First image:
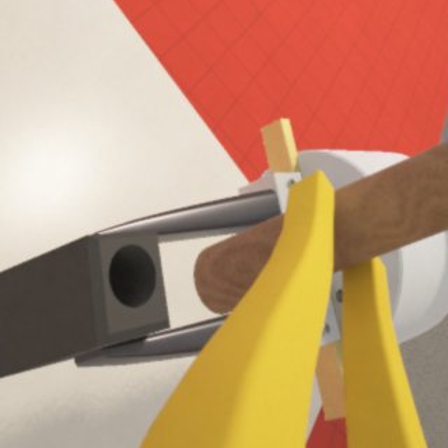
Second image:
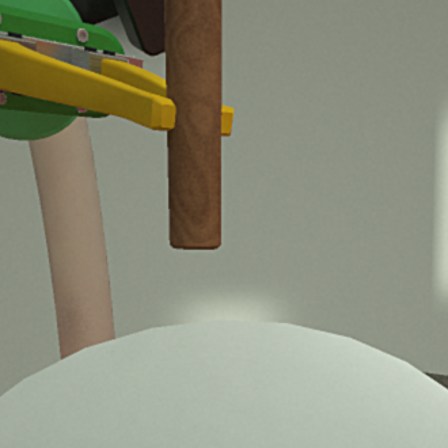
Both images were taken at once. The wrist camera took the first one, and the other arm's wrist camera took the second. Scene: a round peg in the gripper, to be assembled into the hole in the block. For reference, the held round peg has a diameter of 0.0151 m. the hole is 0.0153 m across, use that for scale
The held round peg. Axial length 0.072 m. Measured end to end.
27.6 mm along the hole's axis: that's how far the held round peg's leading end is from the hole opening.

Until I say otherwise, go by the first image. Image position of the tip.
(214, 280)

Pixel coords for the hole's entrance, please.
(133, 275)

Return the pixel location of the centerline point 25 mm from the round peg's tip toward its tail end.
(298, 246)

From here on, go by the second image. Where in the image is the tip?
(195, 248)

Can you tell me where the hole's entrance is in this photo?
(225, 339)

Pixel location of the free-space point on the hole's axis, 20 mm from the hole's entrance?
(222, 274)

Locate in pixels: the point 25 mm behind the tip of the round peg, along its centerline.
(194, 158)

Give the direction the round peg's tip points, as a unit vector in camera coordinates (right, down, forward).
[-0.02, 0.97, 0.25]

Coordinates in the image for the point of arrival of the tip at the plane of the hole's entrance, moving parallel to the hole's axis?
(199, 338)

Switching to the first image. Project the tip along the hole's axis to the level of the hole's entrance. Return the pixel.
(131, 309)

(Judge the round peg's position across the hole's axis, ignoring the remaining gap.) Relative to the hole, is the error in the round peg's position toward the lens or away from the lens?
Toward the lens

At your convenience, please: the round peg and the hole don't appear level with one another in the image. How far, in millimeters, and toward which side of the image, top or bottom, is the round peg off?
Toward the bottom, 7 mm

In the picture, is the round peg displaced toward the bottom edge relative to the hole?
Yes

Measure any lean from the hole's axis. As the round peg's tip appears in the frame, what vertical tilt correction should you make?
Tip tilted up

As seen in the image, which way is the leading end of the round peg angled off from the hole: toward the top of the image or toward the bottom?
bottom

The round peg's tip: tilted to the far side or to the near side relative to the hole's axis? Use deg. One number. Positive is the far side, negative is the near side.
1.4

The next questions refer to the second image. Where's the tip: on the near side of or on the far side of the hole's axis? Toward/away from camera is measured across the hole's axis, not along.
far side

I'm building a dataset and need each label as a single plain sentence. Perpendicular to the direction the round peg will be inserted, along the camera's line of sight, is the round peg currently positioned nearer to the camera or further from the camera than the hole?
It is positioned further from the camera.
